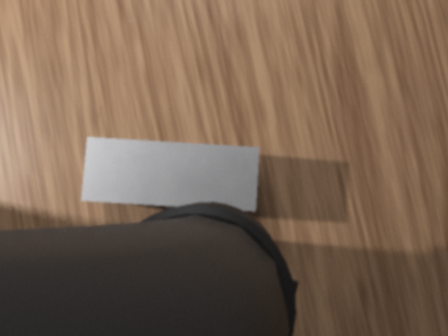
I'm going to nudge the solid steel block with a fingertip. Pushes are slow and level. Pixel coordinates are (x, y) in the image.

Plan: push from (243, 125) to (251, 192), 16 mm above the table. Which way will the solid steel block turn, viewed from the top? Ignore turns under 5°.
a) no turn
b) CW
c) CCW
b
